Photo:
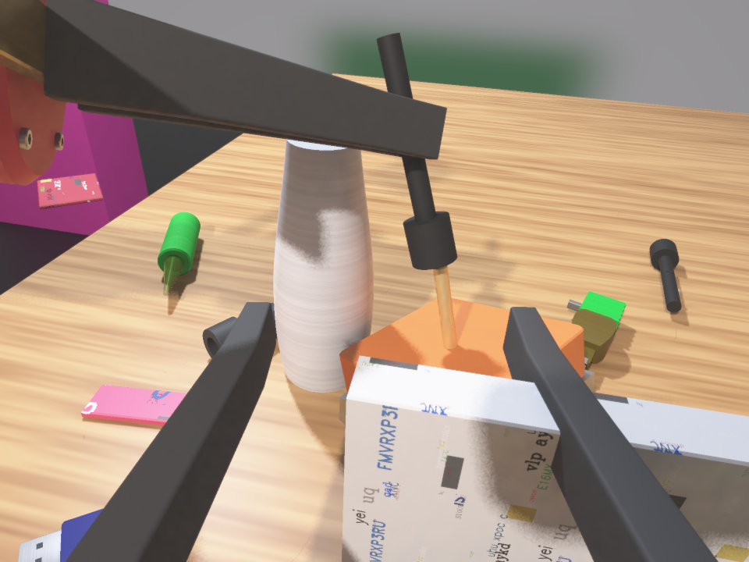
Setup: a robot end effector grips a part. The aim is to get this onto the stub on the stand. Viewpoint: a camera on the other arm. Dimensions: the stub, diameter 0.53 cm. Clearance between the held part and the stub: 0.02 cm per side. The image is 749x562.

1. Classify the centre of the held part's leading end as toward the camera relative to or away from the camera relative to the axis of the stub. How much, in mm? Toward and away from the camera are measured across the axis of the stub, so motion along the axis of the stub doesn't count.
0.9 mm toward
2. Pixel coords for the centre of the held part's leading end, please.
x=434, y=261
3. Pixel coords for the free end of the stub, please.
x=440, y=267
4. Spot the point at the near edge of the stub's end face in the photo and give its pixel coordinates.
x=440, y=269
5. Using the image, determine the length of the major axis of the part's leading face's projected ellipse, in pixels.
46
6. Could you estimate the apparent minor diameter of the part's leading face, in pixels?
14
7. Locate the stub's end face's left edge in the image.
x=432, y=268
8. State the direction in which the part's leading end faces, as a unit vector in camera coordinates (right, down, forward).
[0.23, 0.92, 0.32]
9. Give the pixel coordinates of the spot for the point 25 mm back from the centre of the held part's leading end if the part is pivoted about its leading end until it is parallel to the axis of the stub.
x=425, y=192
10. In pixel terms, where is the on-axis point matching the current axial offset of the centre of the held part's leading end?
x=439, y=260
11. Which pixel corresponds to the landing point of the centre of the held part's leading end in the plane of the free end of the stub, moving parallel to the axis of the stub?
x=435, y=268
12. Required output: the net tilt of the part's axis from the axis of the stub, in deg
4
